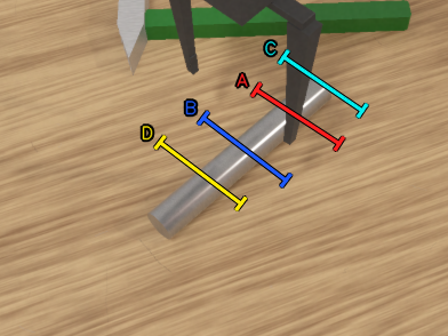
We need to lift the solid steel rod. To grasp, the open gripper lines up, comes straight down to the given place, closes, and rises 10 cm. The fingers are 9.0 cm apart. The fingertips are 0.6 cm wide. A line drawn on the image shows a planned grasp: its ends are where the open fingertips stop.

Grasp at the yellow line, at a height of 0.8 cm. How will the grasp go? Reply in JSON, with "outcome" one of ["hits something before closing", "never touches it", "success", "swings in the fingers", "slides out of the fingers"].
{"outcome": "swings in the fingers"}
